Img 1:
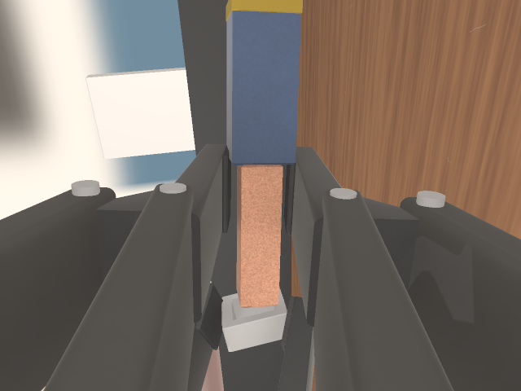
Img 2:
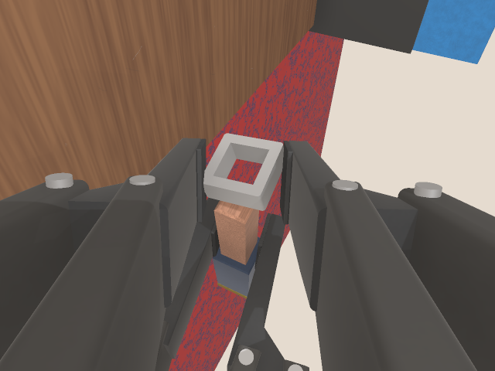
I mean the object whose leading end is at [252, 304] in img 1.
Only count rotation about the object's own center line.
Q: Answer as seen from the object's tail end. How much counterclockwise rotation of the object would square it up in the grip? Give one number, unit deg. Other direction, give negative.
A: 21.8

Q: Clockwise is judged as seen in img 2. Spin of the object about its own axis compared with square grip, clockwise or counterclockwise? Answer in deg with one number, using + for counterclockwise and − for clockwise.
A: -21.8

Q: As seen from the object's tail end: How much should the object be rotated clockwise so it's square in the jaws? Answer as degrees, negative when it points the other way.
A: -21.8

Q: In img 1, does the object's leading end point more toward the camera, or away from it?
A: Toward
